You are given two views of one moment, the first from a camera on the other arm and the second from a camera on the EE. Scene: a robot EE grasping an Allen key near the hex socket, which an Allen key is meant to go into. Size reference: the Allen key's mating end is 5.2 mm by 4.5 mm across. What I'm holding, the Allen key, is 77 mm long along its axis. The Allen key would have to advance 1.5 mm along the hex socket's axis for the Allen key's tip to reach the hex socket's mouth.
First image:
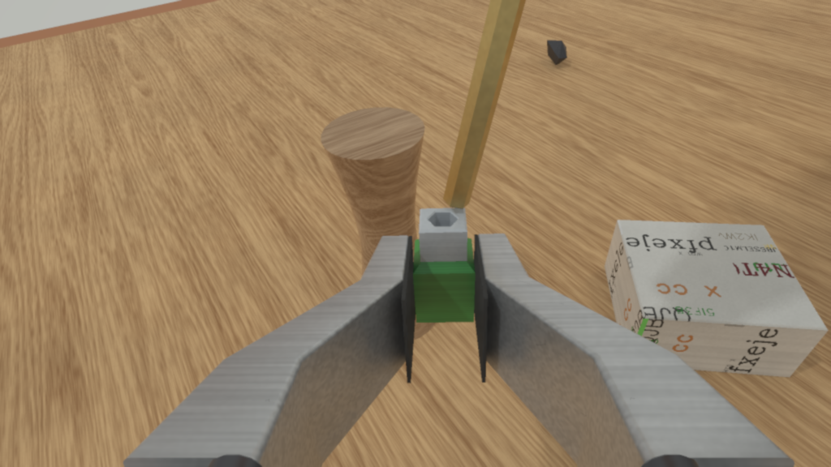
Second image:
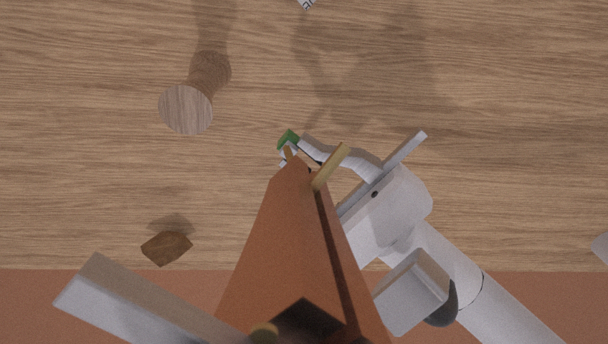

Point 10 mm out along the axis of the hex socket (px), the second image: (287, 160)
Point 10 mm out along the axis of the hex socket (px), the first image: (441, 171)
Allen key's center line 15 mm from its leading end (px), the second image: (289, 155)
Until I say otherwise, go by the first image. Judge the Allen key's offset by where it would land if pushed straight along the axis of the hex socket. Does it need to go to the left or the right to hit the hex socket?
left
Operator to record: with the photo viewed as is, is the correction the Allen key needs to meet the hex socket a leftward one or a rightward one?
Leftward
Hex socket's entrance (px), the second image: (288, 153)
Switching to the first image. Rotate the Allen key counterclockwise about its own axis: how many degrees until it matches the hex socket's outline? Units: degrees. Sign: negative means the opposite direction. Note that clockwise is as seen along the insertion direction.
-0.6
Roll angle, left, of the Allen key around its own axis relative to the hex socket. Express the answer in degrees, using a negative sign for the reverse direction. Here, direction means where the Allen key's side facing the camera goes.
-0.6
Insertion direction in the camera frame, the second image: [-0.01, -0.47, 0.88]
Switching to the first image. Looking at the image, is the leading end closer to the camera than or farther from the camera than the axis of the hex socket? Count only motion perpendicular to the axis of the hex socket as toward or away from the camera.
Farther
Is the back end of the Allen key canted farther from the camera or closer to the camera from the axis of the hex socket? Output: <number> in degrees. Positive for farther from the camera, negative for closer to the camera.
-0.4
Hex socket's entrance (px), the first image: (442, 218)
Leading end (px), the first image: (455, 202)
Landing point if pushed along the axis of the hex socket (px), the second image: (286, 147)
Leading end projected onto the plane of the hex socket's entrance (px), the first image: (455, 208)
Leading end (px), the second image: (286, 148)
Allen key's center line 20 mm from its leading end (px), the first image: (481, 103)
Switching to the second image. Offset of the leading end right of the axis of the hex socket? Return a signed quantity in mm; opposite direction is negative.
-1
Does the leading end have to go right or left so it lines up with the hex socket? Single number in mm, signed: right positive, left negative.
+1
